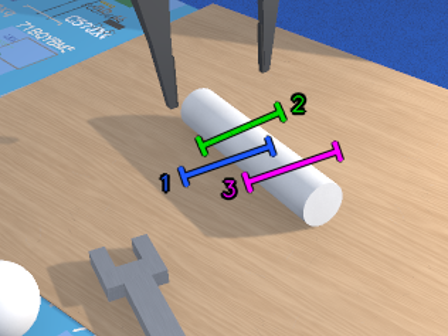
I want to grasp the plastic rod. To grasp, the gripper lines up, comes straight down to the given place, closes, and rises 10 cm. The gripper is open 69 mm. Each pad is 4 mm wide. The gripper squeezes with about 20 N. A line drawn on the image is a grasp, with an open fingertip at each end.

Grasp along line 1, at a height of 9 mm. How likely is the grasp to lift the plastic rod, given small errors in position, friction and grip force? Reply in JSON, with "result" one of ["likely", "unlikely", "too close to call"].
{"result": "likely"}
